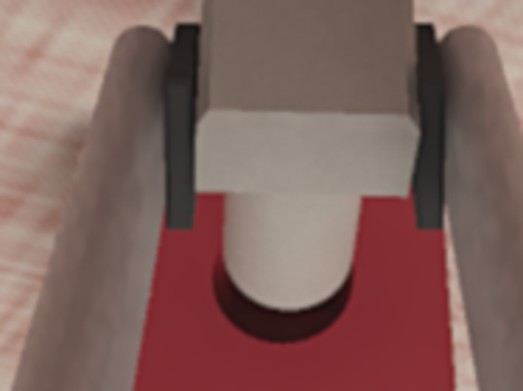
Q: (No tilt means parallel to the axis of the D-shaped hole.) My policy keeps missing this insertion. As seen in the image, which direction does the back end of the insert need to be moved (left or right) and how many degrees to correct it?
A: Left, 3 degrees
